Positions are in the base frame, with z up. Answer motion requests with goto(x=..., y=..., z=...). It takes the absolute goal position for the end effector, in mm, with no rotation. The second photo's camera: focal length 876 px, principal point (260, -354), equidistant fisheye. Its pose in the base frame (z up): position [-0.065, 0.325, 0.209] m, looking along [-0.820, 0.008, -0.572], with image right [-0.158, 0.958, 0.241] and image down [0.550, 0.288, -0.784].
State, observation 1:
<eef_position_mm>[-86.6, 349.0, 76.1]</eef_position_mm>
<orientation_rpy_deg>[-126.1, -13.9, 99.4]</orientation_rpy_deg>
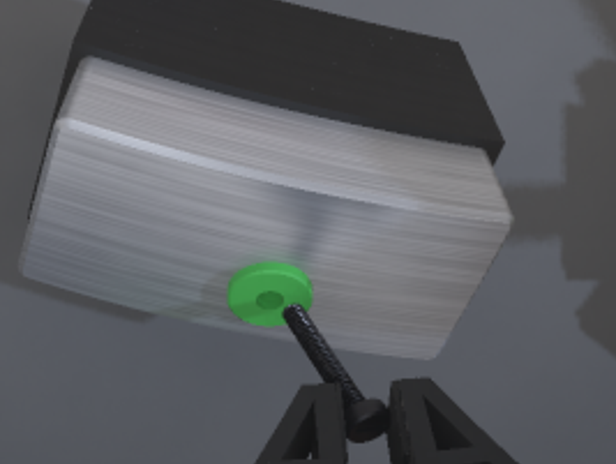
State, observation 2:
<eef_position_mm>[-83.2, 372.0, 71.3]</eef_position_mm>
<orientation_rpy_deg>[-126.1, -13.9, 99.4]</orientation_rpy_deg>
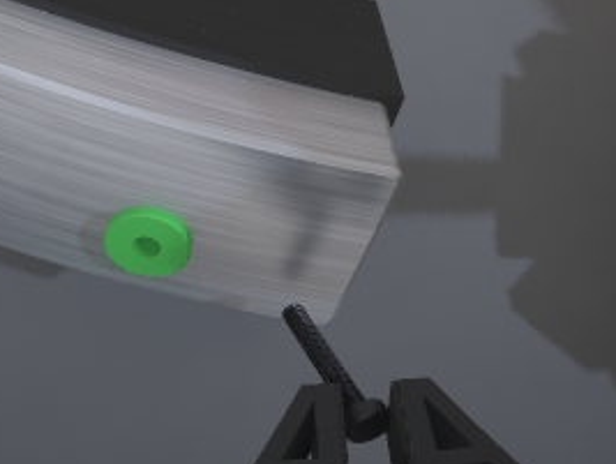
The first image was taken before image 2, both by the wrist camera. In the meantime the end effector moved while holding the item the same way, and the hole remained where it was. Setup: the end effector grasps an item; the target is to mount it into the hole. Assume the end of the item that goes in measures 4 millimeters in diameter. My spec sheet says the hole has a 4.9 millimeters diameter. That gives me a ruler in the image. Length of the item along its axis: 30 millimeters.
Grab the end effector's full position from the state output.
[-83.2, 372.0, 71.3]
